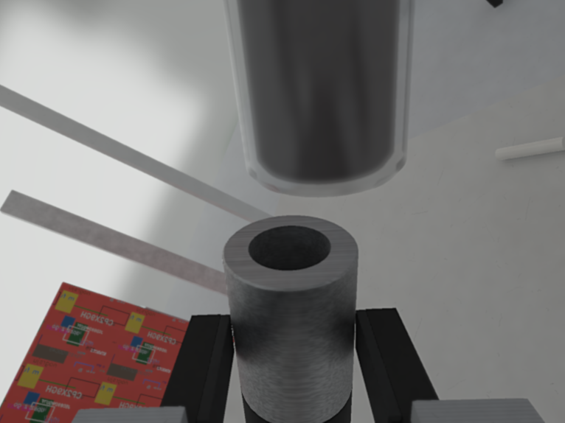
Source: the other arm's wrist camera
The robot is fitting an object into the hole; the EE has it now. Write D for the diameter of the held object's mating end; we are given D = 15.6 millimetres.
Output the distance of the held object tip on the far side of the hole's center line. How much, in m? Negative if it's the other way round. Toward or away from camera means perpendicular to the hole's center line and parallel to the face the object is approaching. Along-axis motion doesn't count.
-0.0322
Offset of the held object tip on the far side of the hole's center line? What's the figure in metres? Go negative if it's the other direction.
-0.0322
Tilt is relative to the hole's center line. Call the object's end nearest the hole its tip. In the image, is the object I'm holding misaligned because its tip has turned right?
Yes
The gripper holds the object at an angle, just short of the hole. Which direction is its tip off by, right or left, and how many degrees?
Right, 2 degrees
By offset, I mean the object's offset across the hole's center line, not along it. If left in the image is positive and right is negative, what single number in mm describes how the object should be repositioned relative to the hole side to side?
+5.1 mm
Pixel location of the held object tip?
(324, 166)
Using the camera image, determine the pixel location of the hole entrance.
(289, 246)
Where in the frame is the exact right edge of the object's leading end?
(395, 161)
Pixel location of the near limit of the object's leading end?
(330, 196)
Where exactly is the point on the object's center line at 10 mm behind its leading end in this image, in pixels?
(319, 63)
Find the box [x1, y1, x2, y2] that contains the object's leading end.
[256, 144, 396, 197]
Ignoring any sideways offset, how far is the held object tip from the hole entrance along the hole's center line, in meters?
0.0300 m
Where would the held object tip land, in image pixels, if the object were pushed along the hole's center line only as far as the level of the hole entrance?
(324, 373)
